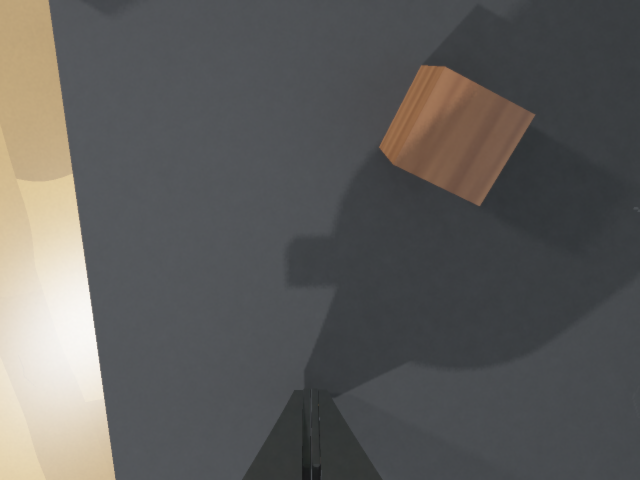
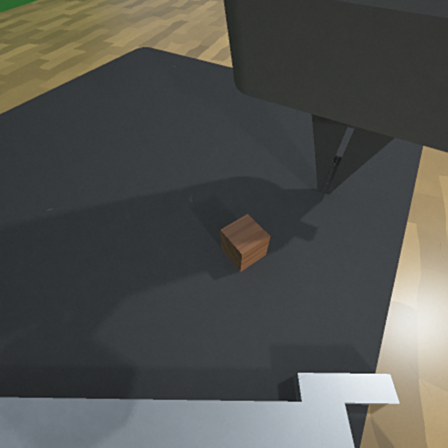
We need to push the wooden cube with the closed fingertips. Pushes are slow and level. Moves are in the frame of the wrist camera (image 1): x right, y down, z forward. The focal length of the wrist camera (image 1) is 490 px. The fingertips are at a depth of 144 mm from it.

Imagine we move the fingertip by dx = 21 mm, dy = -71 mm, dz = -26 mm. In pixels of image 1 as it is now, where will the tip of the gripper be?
[397, 144]

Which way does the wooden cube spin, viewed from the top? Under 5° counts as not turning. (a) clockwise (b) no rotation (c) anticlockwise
a
